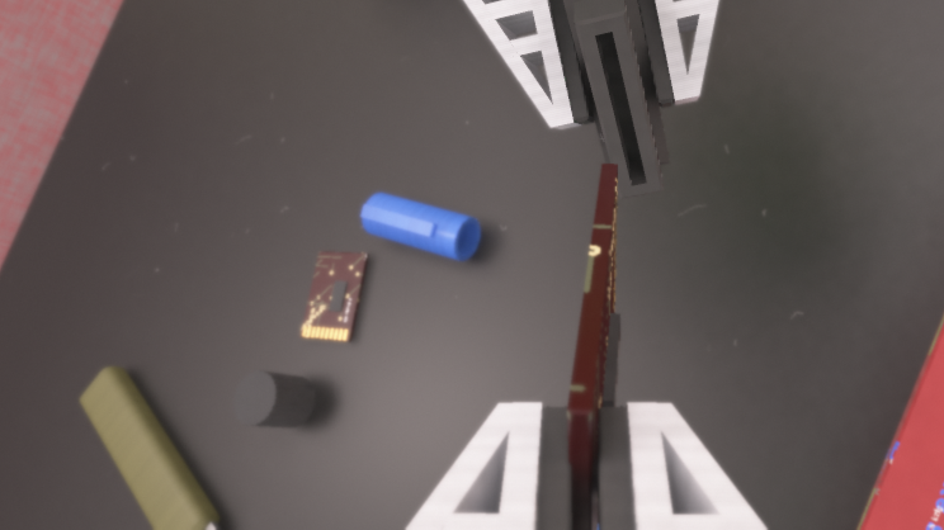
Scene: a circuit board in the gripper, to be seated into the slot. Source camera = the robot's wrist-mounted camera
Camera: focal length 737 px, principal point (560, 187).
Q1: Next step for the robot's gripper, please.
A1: Swing the circuit board's tail end 6° to the right and 3° further from the camera, pivoting on its leading end. Roll it 13° anticlockwise, as seen from its tail end. Shift the circuit board 2.9 mm to the right and 5.5 mm nearer to the camera. Then push it straight in.
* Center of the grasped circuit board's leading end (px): (608, 248)
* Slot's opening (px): (622, 113)
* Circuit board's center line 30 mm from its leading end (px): (583, 492)
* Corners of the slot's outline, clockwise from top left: (594, 35), (612, 31), (647, 183), (631, 186)
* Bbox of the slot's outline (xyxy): [594, 31, 647, 186]
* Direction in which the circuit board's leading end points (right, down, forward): [0.12, -0.53, 0.84]
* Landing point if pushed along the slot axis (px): (603, 153)
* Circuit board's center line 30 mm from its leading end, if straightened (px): (623, 503)
